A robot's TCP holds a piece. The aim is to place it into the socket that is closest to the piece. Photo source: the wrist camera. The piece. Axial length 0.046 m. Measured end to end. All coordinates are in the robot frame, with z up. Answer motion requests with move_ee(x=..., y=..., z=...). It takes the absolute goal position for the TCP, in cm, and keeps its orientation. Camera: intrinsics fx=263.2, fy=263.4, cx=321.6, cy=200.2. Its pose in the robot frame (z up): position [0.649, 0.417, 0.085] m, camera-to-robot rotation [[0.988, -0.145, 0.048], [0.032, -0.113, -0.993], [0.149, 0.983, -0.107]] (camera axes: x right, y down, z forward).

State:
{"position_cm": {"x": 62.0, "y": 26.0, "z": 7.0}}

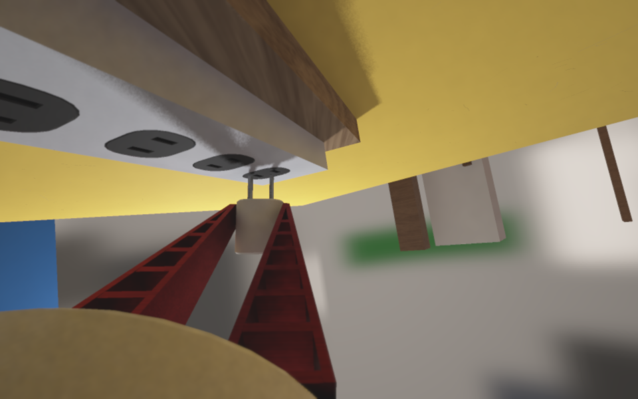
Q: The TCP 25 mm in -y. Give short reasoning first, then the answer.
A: Now at {"x": 62.0, "y": 26.0, "z": 7.0}
Move by {"x": 0.0, "y": -2.5, "z": 0.0}
x: 62.0 + 0.0 = 62.0
y: 26.0 - 2.5 = 23.5
z: 7.0 + 0.0 = 7.0
So: move_ee(x=62.0, y=23.5, z=7.0)
